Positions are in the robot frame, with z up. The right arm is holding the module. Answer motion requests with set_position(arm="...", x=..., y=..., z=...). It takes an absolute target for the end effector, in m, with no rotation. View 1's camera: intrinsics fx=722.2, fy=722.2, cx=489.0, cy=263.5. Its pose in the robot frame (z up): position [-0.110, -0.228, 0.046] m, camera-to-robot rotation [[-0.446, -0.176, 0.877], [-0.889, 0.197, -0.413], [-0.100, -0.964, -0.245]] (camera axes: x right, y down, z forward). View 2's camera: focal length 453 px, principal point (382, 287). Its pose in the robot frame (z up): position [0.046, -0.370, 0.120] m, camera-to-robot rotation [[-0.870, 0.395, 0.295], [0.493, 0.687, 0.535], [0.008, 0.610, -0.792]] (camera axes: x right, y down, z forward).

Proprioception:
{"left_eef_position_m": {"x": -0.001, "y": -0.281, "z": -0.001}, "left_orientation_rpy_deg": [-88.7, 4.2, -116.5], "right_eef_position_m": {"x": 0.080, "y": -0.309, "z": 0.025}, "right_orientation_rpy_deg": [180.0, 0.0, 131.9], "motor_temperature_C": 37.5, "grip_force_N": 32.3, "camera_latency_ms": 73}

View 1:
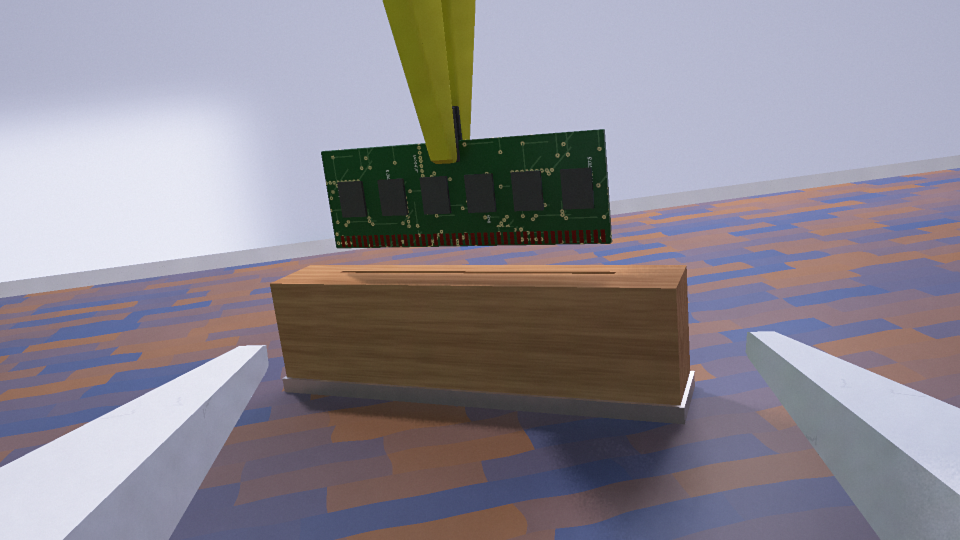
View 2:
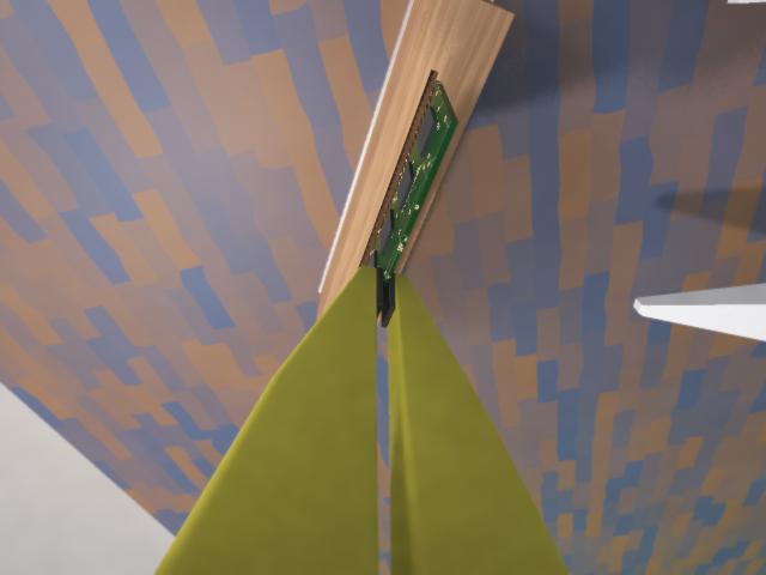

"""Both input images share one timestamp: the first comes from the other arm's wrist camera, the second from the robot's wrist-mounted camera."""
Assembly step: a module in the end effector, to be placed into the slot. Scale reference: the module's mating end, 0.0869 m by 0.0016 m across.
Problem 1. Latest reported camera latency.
73 ms
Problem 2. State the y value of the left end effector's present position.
-0.281 m
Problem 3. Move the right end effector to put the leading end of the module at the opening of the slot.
set_position(arm="right", x=0.080, y=-0.309, z=0.017)
